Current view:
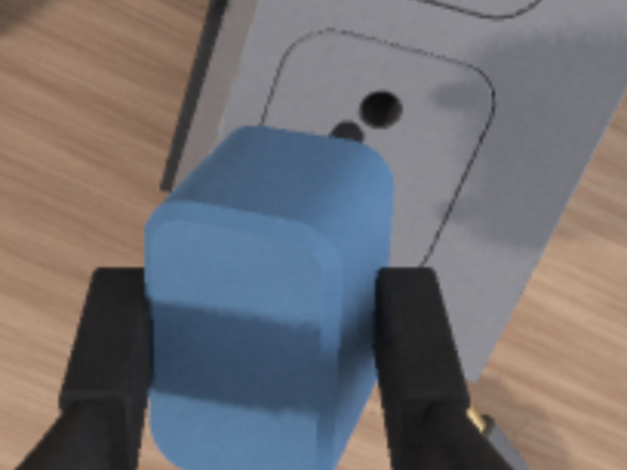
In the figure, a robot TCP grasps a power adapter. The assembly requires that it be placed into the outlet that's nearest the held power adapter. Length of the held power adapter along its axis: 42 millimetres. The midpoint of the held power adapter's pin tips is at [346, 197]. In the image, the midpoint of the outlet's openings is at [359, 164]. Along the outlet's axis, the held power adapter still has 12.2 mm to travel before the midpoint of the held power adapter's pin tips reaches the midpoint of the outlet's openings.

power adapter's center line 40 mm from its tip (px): [241, 353]
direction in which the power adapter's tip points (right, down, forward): [0.34, -0.41, 0.85]
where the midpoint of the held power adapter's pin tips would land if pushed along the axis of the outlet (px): [340, 152]
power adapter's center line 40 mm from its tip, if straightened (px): [372, 397]

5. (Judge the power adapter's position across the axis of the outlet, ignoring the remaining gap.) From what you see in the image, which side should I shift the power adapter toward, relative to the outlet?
The right

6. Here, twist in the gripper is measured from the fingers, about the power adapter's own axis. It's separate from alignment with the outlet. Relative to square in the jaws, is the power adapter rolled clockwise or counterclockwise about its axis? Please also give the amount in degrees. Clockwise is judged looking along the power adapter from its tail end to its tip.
clockwise, 1.0 degrees

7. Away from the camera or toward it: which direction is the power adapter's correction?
Away from the camera.

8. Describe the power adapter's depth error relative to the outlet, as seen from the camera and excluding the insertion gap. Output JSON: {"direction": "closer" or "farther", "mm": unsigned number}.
{"direction": "closer", "mm": 2.6}

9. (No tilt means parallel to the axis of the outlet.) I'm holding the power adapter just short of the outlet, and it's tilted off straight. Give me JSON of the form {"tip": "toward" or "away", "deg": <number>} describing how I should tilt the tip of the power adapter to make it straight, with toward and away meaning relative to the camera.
{"tip": "toward", "deg": 9.5}

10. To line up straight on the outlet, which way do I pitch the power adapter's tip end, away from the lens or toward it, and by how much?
Toward the lens, 9.5°

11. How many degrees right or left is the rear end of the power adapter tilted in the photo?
19.4° left.

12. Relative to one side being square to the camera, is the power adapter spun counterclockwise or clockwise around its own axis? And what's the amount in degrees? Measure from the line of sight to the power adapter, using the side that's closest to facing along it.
counterclockwise, 27.1 degrees

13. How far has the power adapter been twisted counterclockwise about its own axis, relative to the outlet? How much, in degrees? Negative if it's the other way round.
+16.4

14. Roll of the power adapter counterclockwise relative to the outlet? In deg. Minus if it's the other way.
+16.4
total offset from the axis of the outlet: 3.6 mm
